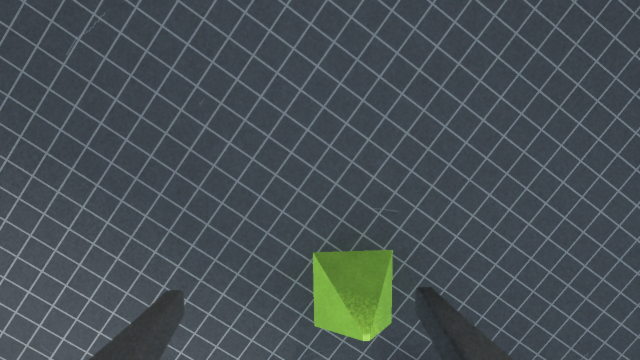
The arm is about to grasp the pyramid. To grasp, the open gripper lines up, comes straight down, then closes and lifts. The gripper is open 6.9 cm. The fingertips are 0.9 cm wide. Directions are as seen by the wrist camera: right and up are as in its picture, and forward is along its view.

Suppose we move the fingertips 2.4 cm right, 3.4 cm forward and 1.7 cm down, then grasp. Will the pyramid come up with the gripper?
No.

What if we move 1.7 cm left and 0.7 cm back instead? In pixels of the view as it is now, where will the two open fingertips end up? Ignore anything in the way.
(113, 309) and (360, 305)
